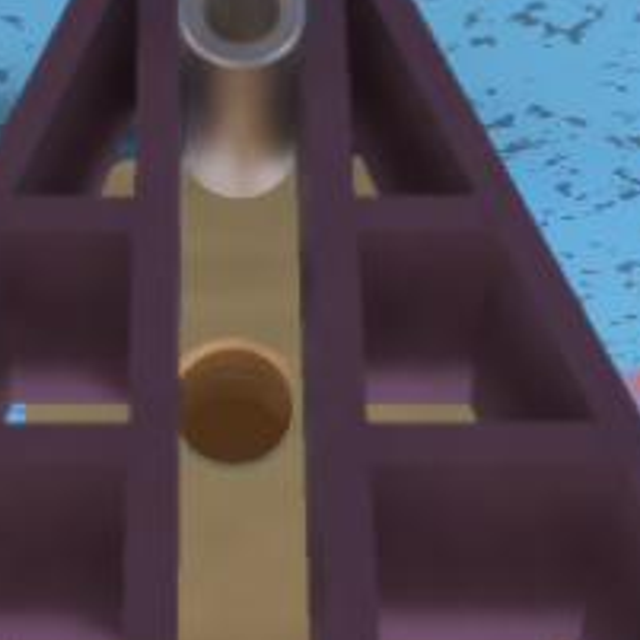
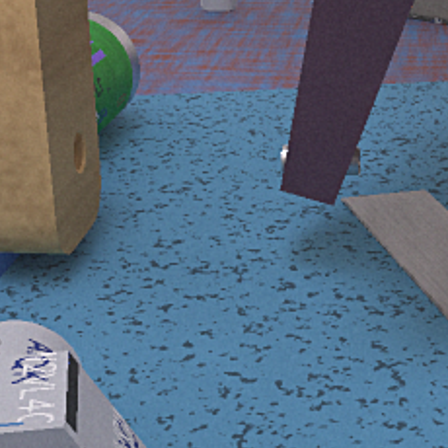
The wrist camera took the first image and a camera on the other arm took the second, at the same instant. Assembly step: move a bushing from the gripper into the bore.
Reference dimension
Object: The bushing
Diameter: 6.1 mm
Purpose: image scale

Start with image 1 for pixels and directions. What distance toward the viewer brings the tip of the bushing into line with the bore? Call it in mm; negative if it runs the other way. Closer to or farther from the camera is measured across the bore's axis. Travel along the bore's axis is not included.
+0.4

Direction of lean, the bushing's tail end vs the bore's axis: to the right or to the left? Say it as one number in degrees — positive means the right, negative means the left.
-0.2
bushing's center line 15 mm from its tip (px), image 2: (353, 161)
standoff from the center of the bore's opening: 43.3 mm
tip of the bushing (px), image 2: (283, 159)
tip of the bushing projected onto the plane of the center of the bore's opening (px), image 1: (232, 397)
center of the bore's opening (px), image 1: (233, 403)
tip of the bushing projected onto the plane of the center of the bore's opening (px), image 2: (80, 153)
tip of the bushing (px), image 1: (239, 145)
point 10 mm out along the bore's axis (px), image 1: (234, 355)
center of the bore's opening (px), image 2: (80, 151)
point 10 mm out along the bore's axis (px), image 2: (126, 152)

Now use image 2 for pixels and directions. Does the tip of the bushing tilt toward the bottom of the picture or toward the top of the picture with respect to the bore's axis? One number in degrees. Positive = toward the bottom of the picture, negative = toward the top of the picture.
0.0

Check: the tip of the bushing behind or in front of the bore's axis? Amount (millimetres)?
behind, 0.2 mm
